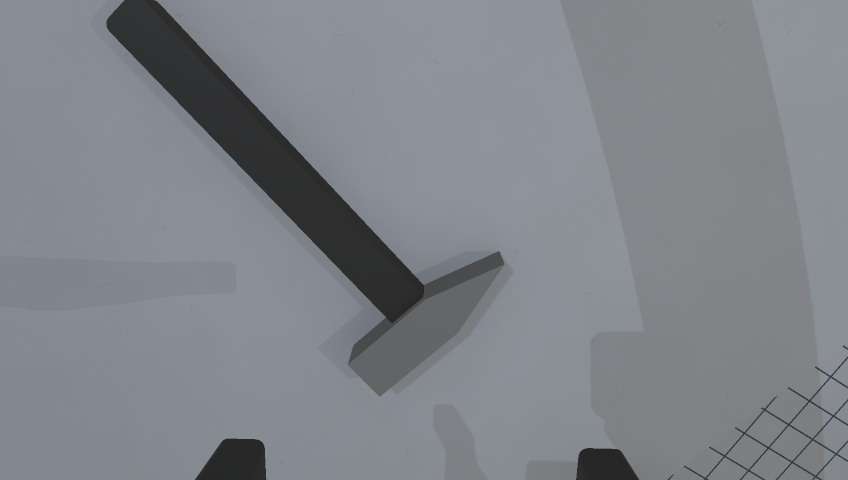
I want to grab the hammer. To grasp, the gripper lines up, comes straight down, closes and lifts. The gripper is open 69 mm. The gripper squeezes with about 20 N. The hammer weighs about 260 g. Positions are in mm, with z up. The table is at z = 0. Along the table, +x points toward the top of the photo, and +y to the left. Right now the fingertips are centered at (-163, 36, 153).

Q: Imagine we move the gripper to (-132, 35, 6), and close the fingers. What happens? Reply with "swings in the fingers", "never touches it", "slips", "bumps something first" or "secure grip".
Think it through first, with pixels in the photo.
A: Open fingertips: (350, 204) and (504, 208)
Their height above the table: 6 mm
Way in: a finger hits the hammer at (324, 196).
Answer: bumps something first

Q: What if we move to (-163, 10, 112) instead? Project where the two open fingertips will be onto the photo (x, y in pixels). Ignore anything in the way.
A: (394, 377) and (634, 383)

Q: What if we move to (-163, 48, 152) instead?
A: (211, 461) and (519, 469)

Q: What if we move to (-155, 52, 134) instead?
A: (218, 389) and (495, 397)
